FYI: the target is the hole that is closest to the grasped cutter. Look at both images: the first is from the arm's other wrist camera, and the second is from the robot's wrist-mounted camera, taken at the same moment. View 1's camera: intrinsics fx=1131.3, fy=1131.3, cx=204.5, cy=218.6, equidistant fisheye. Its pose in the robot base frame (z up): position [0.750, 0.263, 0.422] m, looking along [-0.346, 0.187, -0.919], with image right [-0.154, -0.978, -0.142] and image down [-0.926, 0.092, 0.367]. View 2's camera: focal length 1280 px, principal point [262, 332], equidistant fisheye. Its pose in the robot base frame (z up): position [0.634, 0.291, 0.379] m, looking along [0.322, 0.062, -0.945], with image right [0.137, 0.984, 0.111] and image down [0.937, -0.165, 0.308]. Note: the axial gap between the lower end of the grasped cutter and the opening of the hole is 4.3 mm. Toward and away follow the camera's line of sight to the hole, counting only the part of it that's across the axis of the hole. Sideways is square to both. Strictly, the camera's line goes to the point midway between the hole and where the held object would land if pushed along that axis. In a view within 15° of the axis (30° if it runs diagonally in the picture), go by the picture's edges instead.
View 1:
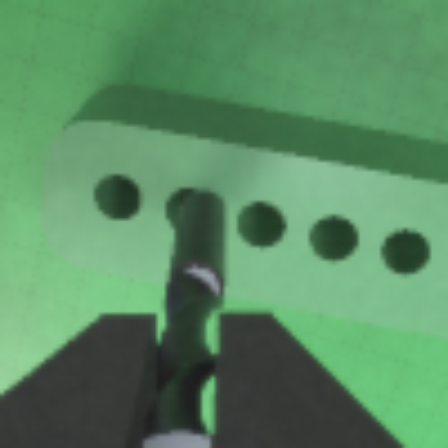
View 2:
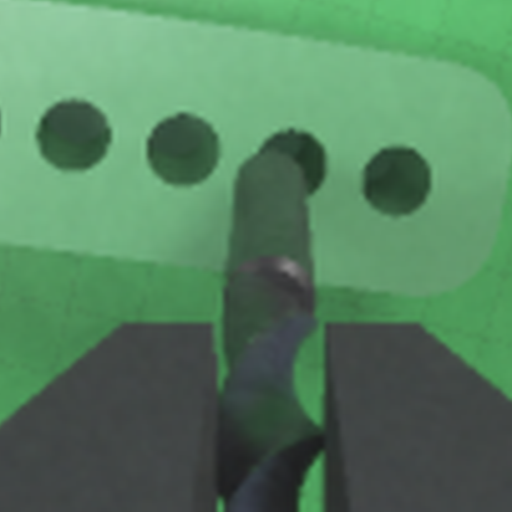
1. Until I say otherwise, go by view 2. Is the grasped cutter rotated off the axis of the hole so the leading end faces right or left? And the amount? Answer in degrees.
right, 7°
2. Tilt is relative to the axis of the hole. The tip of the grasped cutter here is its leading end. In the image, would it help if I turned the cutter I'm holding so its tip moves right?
No
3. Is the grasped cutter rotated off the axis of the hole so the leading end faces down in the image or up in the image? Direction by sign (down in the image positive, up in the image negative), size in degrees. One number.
-4
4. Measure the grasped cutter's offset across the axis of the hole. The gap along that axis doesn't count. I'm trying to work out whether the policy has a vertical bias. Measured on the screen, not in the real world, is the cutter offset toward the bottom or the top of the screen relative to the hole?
Bottom
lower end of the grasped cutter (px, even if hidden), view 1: [203, 211]
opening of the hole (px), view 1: [189, 211]
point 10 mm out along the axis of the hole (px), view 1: [181, 229]
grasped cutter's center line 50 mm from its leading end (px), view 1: [194, 300]
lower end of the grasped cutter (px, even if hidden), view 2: [269, 184]
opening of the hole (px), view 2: [291, 165]
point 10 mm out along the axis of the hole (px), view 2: [301, 179]
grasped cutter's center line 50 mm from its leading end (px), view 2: [270, 323]
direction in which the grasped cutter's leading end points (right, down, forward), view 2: [0.01, -0.38, 0.92]
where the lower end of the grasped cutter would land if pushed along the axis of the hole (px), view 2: [266, 178]
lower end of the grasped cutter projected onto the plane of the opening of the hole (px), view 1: [206, 204]
